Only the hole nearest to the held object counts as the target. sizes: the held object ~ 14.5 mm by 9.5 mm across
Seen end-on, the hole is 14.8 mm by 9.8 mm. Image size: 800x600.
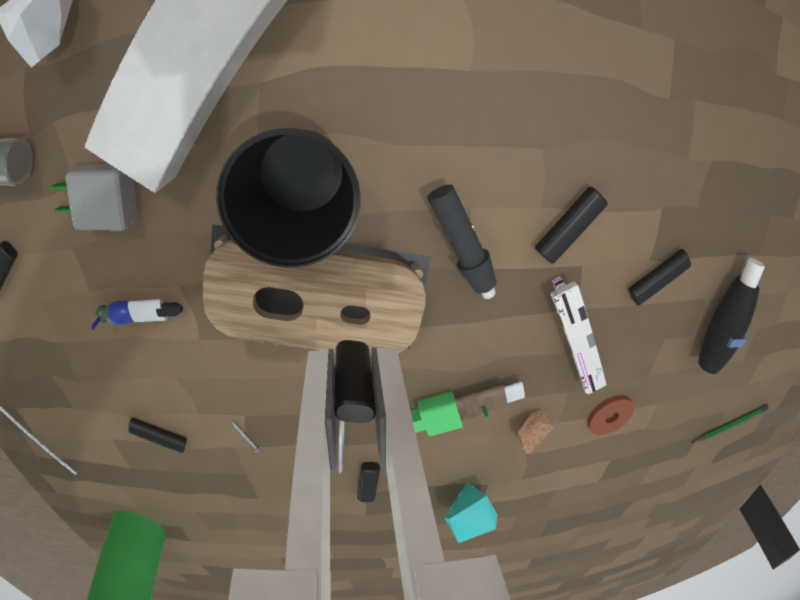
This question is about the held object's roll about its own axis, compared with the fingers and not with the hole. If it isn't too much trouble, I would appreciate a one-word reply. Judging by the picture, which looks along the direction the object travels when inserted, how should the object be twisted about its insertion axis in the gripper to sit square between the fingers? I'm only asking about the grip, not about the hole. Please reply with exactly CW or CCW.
CCW

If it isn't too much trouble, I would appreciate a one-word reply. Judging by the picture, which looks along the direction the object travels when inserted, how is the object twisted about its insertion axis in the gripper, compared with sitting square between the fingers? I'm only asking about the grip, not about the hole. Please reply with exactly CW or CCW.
CW

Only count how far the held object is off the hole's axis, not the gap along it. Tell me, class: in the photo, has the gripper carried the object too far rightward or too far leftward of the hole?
It has carried it too far leftward.

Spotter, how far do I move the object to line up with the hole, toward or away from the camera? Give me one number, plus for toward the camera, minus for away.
+3 mm

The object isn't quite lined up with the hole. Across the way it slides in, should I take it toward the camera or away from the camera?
toward

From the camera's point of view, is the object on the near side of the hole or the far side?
The far side.
